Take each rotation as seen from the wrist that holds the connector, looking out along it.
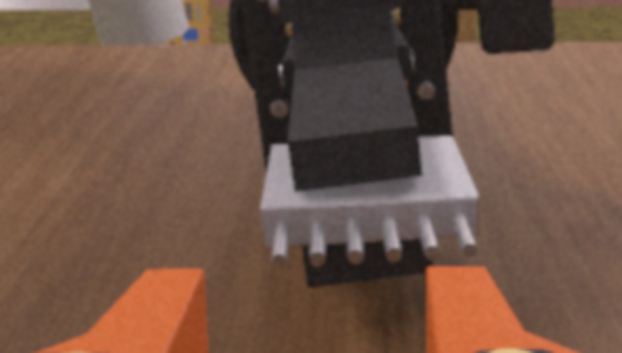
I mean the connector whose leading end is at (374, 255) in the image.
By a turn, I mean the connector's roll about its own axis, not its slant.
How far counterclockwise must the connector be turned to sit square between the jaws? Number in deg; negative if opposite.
-4
